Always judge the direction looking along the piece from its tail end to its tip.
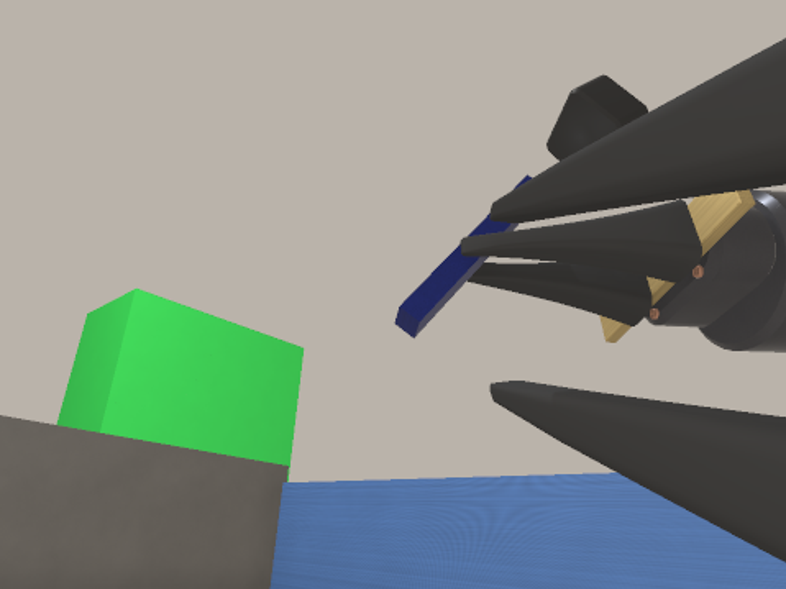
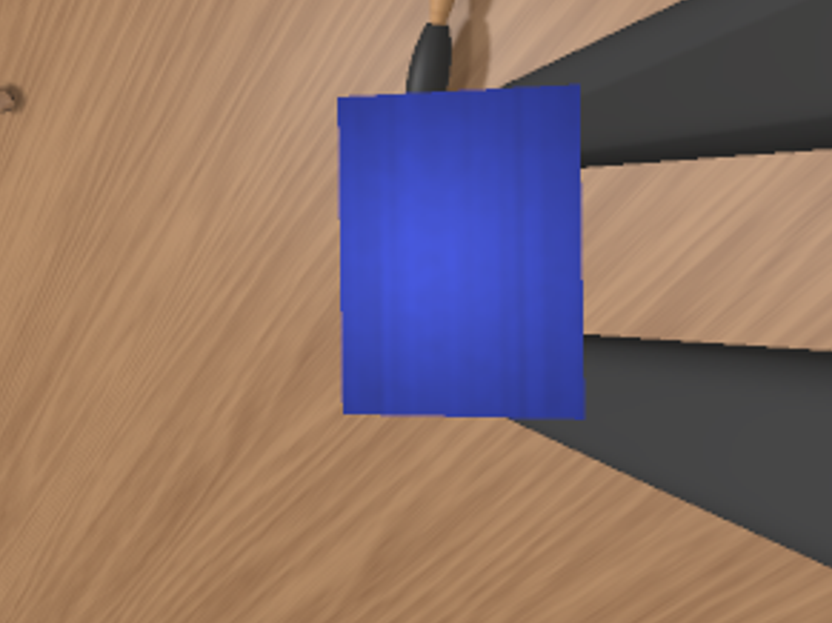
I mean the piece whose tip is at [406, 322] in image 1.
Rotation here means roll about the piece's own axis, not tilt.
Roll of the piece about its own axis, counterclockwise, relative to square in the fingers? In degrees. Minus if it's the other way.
1
